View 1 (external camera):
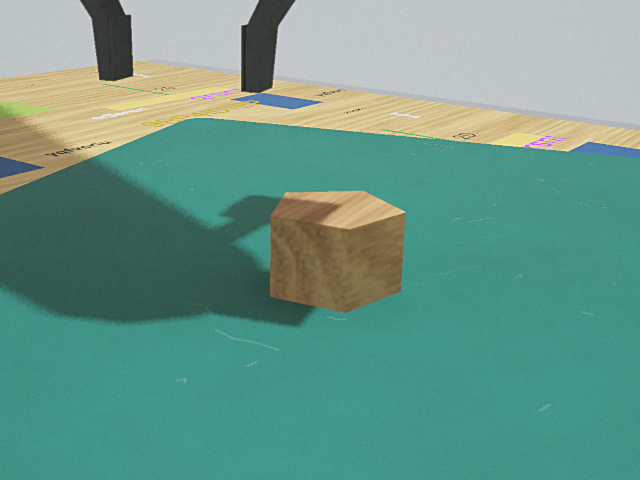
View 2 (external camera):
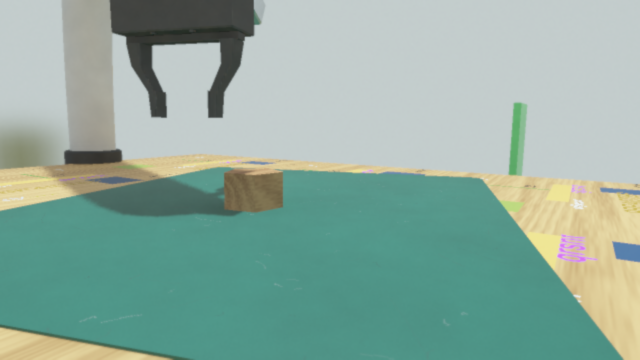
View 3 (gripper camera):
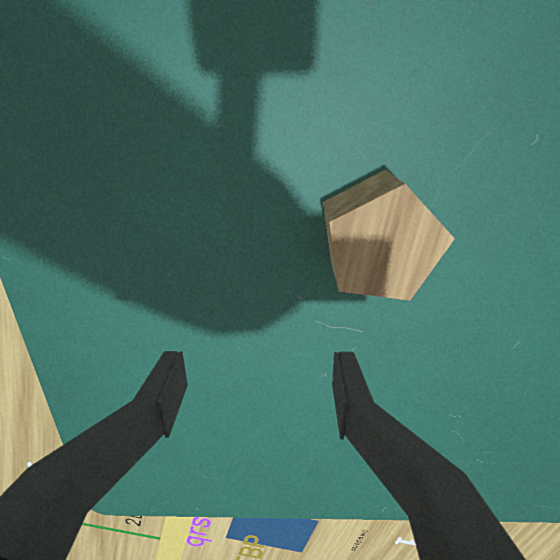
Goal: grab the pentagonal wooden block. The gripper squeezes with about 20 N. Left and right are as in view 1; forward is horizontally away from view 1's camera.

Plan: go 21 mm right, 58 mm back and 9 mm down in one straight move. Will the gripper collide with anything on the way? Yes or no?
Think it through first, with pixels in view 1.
Path of the gripper's tip: [185, 83] to [232, 151]
Height above the table: 75 mm to 65 mm
Nothing is in the way.
Answer: No
